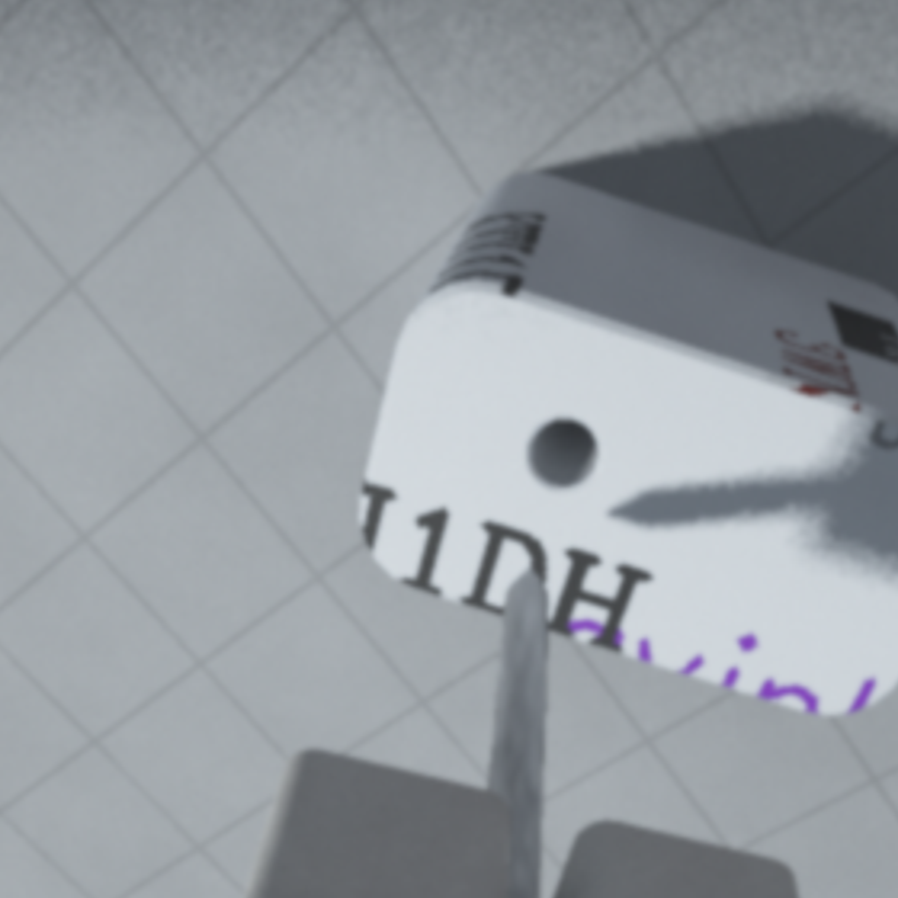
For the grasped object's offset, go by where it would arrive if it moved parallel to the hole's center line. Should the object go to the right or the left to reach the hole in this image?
The right
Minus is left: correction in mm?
1.1 mm
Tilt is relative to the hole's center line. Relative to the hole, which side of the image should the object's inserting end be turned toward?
Right
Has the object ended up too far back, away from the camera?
Yes
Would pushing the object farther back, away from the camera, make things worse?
Yes
